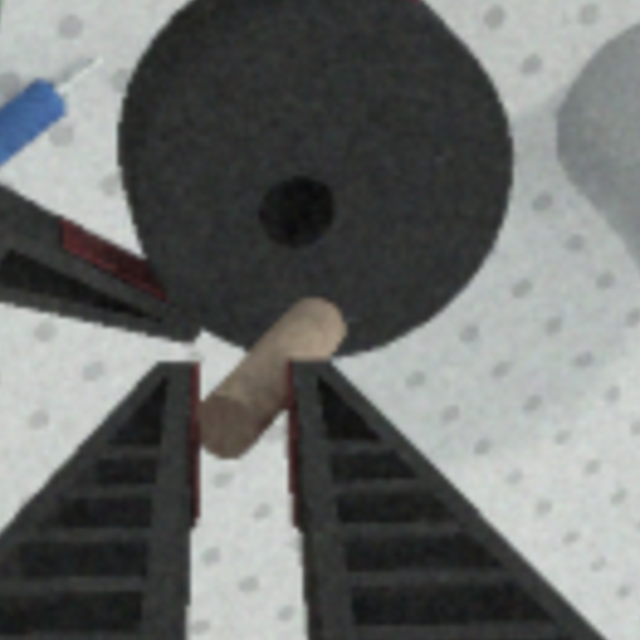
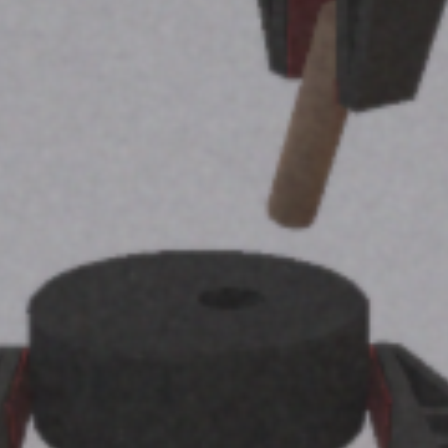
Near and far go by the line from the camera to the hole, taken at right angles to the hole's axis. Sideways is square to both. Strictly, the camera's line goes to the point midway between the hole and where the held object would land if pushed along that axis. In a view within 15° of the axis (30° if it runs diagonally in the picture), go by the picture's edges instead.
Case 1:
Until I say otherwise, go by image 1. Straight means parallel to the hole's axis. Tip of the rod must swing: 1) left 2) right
1
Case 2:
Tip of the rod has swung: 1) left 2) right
2
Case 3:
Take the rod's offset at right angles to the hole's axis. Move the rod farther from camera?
No
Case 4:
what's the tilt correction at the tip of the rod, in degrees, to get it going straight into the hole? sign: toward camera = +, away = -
+17°
